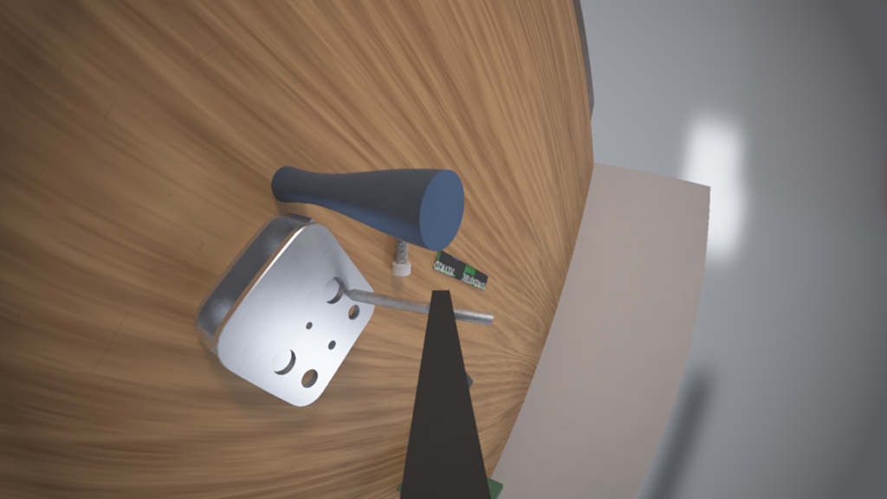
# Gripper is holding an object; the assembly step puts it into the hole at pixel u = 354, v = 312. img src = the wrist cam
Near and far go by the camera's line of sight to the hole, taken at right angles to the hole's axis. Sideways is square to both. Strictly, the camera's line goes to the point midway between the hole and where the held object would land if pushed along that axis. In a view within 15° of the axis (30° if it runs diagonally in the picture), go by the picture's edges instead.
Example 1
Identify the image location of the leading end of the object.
(347, 293)
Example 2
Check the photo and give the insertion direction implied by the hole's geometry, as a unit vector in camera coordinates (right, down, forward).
[-0.85, -0.22, 0.48]
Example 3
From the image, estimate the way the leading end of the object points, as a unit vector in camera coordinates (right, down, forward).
[-0.98, -0.15, 0.13]
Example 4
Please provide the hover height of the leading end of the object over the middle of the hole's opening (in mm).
0.6
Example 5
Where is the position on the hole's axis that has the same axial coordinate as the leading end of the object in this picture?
(354, 312)
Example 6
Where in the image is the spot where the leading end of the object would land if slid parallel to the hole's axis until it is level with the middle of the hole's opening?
(346, 292)
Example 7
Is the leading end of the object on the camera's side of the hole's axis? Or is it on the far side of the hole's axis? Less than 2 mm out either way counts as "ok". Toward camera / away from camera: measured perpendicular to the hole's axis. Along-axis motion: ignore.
Camera's side
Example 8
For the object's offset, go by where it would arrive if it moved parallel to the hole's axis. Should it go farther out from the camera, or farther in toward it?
Farther out from the camera, 11.1 mm.
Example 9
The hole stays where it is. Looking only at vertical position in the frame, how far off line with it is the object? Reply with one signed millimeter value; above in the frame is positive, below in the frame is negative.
+7.1 mm
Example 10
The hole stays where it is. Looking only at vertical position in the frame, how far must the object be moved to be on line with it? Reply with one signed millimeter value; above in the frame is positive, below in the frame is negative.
-7.1 mm
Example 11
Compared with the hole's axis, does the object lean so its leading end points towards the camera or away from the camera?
Towards
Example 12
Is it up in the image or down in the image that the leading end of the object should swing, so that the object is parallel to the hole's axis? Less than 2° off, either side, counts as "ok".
Up
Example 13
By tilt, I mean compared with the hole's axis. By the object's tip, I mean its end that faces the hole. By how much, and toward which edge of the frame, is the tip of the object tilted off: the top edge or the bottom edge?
12° toward the bottom edge
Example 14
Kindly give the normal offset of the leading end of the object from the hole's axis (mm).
13.2
